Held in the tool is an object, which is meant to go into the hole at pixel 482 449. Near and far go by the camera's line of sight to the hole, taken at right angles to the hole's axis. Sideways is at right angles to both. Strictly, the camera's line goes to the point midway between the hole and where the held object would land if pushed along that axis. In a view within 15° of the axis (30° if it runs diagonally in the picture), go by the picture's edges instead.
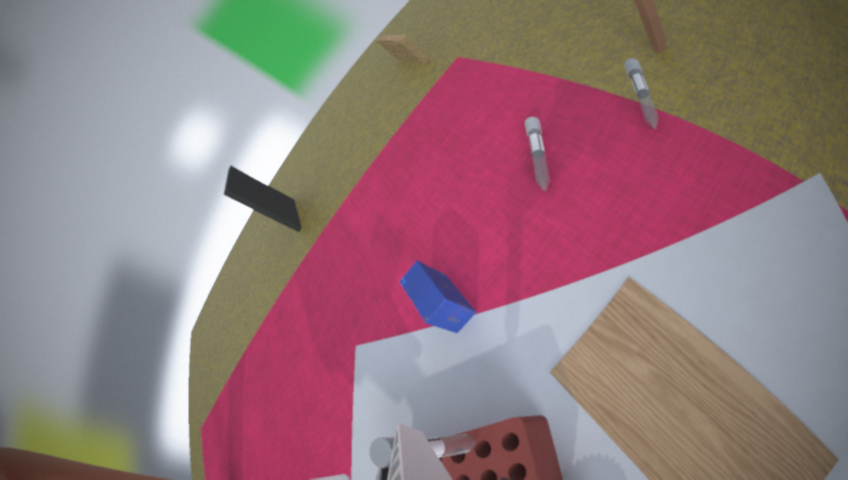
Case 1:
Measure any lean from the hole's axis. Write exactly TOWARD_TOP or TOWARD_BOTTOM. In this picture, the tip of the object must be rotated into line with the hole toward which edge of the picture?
TOWARD_BOTTOM

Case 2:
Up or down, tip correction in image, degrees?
Down 2°

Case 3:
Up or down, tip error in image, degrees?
Up 2°

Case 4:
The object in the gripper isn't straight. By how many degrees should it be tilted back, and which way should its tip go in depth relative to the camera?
3°, tip toward the camera

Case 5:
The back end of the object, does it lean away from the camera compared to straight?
No

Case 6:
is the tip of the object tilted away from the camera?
yes

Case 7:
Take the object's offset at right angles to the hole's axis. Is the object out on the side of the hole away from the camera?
Yes

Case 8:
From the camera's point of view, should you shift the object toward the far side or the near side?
The near side

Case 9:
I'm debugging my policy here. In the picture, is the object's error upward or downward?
Upward

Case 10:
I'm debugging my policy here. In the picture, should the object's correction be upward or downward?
Downward
